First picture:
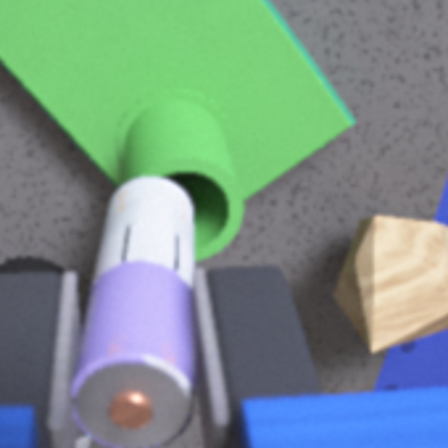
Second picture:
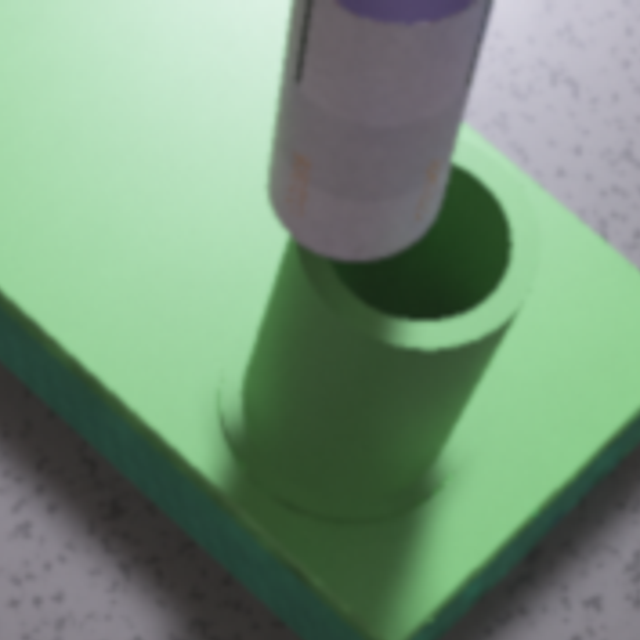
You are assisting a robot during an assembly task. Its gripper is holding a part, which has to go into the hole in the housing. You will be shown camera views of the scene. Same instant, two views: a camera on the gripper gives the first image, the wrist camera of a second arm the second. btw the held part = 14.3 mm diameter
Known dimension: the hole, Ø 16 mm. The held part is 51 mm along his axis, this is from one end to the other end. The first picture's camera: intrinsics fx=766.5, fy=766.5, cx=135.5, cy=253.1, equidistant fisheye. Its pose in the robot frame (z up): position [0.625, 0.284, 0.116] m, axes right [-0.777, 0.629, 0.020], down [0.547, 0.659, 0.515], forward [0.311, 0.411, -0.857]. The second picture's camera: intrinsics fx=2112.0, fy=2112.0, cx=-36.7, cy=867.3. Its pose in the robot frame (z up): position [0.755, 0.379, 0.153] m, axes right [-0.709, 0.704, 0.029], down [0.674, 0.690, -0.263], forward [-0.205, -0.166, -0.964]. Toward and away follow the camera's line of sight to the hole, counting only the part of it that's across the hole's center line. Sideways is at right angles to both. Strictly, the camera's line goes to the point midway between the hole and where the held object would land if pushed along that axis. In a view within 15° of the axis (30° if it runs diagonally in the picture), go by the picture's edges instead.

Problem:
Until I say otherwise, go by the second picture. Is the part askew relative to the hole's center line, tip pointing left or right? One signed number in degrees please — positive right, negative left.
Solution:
+5
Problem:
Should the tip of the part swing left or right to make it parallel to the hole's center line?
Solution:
Left
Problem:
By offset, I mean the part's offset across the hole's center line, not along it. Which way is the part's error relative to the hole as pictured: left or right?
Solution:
Left
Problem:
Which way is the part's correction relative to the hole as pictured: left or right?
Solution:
Right
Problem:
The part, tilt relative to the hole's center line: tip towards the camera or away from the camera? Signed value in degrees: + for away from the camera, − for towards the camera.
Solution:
0
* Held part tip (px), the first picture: (150, 215)
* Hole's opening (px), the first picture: (184, 211)
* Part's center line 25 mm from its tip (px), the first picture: (142, 292)
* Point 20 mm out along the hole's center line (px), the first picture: (194, 273)
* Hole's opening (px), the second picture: (418, 237)
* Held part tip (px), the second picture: (353, 187)
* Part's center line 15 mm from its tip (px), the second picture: (378, 66)
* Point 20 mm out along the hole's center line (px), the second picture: (481, 90)
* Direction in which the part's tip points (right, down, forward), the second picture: [0.05, 0.30, 0.95]
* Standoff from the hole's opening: 5.0 mm
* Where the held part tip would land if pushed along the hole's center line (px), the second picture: (341, 221)
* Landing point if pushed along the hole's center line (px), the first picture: (149, 202)
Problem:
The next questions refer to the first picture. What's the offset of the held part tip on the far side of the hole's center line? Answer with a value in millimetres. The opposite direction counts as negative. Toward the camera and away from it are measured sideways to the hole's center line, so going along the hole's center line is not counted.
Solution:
-2.8
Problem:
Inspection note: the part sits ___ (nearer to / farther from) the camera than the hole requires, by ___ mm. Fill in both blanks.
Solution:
Nearer to, 2.8 mm
